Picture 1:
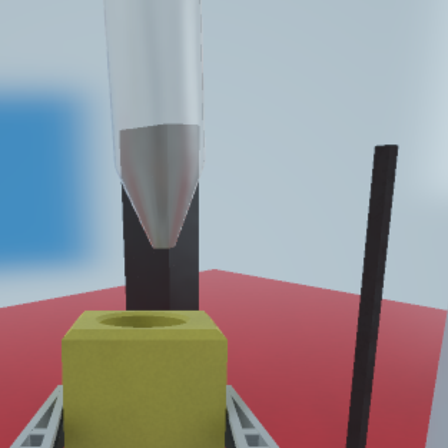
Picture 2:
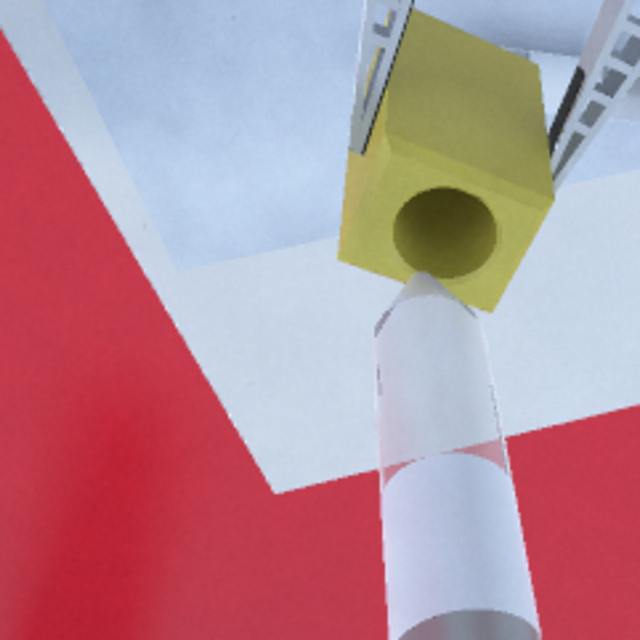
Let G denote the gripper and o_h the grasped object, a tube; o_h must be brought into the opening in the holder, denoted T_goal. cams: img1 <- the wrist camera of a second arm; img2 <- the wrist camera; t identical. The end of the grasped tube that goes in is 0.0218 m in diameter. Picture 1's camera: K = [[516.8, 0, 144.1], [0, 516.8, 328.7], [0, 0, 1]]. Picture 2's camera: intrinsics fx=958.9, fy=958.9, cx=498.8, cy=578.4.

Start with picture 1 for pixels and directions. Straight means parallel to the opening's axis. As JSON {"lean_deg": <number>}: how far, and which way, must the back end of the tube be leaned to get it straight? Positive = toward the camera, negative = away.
{"lean_deg": -5}

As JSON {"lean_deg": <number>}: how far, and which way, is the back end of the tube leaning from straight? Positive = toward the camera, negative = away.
{"lean_deg": 5}

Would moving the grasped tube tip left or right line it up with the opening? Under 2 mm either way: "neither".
Left

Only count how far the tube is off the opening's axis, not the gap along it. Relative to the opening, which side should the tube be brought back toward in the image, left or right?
Left

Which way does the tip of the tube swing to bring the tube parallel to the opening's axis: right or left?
Left

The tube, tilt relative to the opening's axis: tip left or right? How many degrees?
Right, 3°
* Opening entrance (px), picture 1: (143, 318)
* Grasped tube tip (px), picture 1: (163, 247)
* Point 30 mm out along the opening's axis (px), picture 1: (142, 198)
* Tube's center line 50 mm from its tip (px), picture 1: (153, 22)
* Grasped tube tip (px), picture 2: (421, 283)
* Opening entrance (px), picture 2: (445, 237)
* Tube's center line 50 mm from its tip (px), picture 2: (442, 456)
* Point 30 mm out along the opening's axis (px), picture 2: (445, 330)
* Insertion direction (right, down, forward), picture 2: [-0.04, -0.81, 0.58]
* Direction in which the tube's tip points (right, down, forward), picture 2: [-0.12, -0.78, 0.62]
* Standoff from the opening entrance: 18.1 mm
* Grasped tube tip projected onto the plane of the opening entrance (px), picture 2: (422, 229)
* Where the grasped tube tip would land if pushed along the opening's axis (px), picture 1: (163, 318)

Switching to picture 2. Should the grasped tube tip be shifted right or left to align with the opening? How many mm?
Right, 4.8 mm

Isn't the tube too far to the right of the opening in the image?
No
